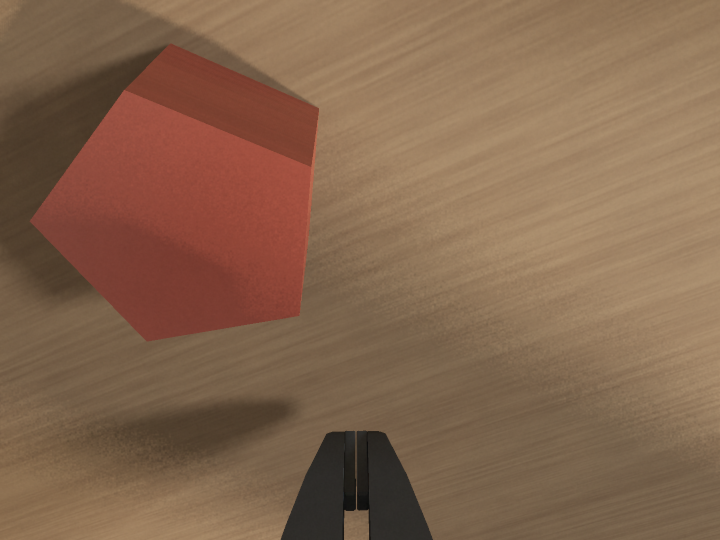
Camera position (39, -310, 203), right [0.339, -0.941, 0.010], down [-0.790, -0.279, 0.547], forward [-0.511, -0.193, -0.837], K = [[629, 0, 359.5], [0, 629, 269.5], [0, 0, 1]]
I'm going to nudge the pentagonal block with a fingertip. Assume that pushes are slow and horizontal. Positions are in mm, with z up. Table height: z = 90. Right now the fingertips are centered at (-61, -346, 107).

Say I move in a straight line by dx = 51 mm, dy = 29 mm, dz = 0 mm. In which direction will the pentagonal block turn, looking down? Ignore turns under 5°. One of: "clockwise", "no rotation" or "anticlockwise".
anticlockwise
